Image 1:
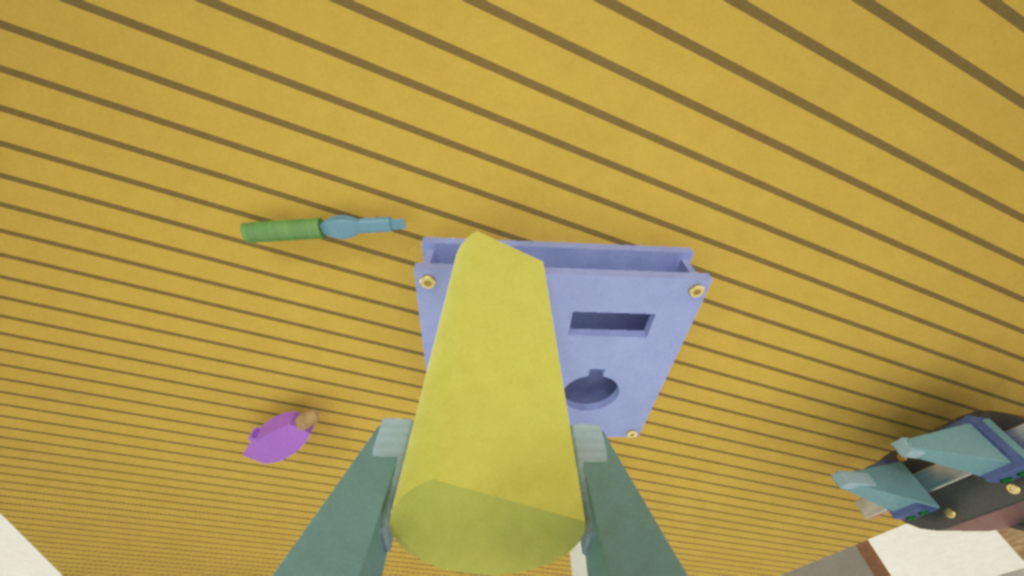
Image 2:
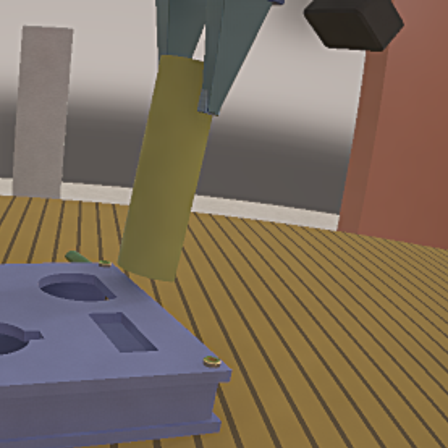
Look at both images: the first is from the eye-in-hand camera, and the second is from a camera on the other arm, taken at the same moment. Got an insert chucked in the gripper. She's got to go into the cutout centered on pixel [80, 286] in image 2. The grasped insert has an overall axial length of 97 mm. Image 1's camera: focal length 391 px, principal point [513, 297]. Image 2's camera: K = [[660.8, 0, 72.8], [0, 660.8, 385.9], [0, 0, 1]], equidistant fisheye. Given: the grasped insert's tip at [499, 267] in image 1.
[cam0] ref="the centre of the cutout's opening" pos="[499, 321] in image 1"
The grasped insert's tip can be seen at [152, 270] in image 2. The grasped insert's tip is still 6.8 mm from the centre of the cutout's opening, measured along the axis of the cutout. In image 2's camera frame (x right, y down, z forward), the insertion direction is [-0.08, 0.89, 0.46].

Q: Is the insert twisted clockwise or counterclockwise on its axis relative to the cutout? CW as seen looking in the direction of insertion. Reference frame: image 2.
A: Clockwise
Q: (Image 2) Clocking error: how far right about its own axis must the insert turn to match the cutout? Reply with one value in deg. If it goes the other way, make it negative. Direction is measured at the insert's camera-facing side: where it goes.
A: 24
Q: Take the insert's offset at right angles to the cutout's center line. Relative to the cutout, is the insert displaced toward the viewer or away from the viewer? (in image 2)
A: Away from the viewer
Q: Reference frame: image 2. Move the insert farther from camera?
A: No
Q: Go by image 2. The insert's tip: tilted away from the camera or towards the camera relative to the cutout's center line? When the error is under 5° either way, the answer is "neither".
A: neither
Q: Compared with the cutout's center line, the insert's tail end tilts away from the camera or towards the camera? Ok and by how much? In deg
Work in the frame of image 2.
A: 4° away
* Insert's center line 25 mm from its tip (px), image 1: [497, 303]
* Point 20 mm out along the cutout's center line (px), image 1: [498, 354]
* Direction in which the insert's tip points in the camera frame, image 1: [-0.01, -0.54, 0.84]
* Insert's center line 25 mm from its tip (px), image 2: [164, 218]
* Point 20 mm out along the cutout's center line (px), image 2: [84, 243]
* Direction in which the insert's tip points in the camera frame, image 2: [-0.19, 0.90, 0.40]
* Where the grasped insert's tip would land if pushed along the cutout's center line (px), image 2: [150, 284]
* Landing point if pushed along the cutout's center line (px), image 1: [499, 257]
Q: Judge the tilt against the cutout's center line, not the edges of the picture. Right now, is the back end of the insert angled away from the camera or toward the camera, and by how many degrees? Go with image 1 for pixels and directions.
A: Toward the camera, 7 degrees
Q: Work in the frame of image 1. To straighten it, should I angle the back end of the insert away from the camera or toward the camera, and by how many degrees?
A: Away from the camera, 7 degrees
